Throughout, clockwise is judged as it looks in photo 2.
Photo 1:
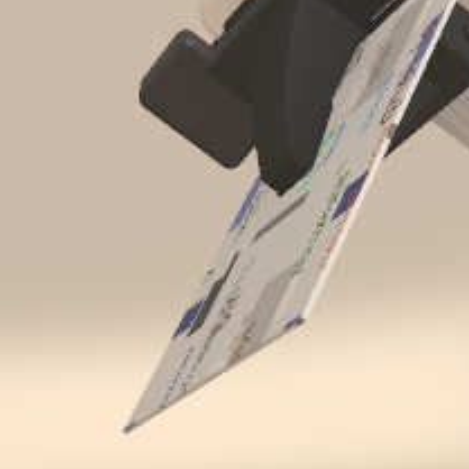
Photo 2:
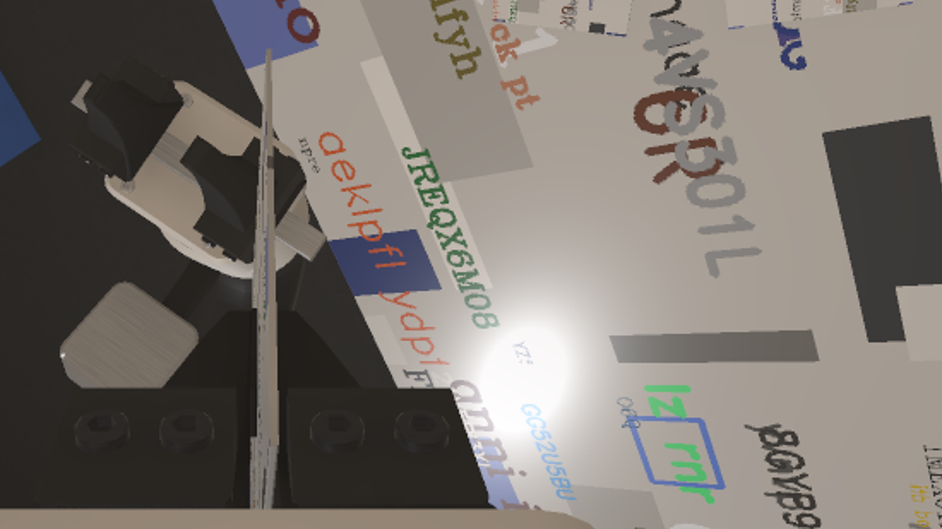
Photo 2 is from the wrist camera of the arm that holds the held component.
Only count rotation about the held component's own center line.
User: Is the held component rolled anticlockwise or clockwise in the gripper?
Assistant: clockwise

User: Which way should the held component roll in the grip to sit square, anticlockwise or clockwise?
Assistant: anticlockwise
